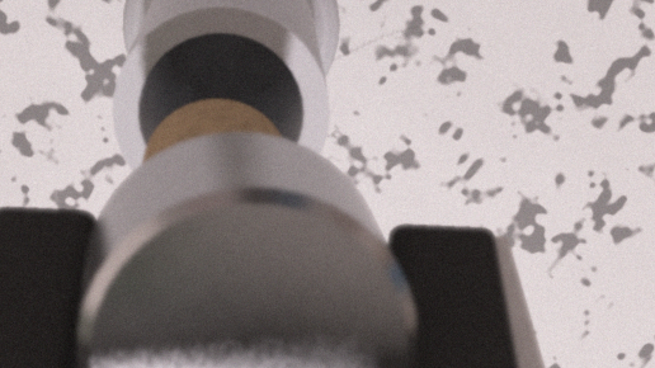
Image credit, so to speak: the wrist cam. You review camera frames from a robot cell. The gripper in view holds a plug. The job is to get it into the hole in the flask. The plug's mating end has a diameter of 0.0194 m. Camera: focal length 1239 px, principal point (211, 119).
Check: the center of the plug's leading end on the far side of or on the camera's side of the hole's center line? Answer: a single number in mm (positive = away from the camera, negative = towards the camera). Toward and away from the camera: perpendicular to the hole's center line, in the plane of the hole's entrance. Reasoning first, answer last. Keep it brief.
Leading end at (215, 169), hole at (220, 113)
Gap along the axis ≈ 10.9 mm
Pushed straight in, it lands at (218, 141)
Its miss has a component of 27.4 px away from the camera
Scale that way ≈ 7.89 px/mm
Offset = 27.4 / 7.89 = 3.5 mm
Answer: 3.5

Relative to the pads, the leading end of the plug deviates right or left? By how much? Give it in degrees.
left, 6°

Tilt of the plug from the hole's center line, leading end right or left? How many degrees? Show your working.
Leading end at (215, 169)
30 mm back along its center line: (235, 277)
If it were straight, that would be at (203, 275)
The difference has a component of 32.0 px right
At about 11.09 px/mm, that's 32.0 / 11.09 = 2.9 mm
Its tail end leans asin(2.9 / 30) = 6° that way, so its leading end points left
Answer: left, 6°

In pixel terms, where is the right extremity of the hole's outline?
(303, 123)

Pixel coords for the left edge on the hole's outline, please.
(138, 104)

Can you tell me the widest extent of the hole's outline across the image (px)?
166 px

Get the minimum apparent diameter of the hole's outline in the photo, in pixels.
158 px

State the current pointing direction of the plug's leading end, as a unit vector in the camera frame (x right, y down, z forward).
[-0.06, -0.29, 0.96]

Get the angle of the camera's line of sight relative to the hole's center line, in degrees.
16°

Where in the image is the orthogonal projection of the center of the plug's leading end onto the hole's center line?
(217, 140)
